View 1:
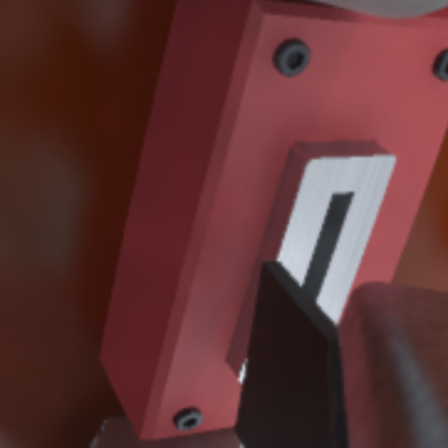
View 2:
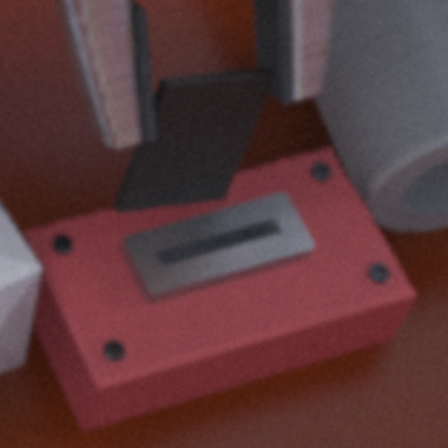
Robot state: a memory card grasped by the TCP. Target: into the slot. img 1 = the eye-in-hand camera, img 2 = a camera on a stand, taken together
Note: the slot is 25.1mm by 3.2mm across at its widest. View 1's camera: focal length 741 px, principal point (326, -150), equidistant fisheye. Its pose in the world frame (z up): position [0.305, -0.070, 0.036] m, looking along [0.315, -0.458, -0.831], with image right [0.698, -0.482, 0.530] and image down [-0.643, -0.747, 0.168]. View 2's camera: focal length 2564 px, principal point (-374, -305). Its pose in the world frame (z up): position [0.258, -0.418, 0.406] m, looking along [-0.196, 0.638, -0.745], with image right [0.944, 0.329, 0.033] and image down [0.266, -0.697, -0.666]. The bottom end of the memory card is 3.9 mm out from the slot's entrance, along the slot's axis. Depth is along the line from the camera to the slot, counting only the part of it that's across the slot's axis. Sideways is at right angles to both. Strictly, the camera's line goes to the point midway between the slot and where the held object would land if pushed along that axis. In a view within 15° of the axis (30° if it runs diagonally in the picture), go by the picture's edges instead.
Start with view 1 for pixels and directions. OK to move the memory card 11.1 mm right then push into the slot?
Not yet. Swing the memory card's tail end 18° farther from the camera, pivoting on its leading end. Then make that move, and slide it straight in.
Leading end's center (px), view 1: (255, 350)
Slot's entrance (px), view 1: (315, 277)
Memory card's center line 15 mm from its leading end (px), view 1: (302, 420)
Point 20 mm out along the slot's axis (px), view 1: (415, 382)
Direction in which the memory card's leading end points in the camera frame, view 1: [-0.39, 0.10, 0.92]
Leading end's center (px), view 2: (169, 203)
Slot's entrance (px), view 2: (219, 242)
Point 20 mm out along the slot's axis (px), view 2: (241, 187)
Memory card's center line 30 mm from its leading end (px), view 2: (215, 83)
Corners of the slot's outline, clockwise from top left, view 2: (155, 252), (274, 218), (282, 232), (162, 266)
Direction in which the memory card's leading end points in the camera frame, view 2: [-0.18, 0.84, 0.52]
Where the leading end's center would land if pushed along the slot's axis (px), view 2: (165, 213)
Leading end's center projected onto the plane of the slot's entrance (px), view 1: (240, 329)
